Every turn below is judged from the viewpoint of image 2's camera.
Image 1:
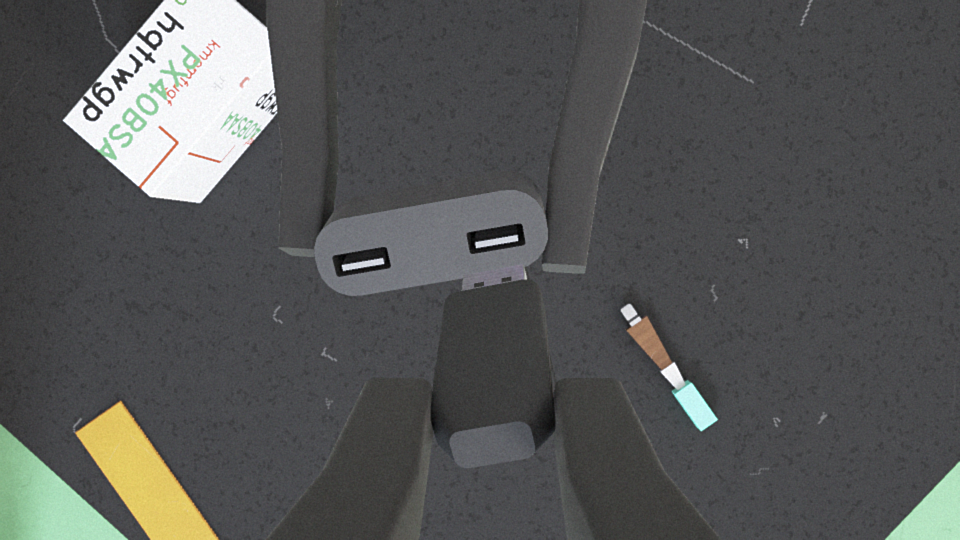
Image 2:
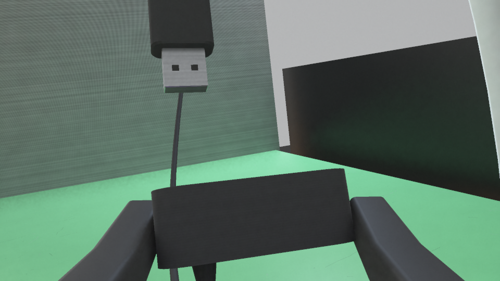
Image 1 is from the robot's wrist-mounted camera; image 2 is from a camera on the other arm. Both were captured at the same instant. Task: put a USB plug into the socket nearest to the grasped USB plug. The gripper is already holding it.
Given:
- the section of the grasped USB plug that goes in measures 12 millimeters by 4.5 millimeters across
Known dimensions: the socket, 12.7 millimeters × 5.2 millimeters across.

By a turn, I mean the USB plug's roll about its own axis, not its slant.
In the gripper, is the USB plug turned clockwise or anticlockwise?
Clockwise
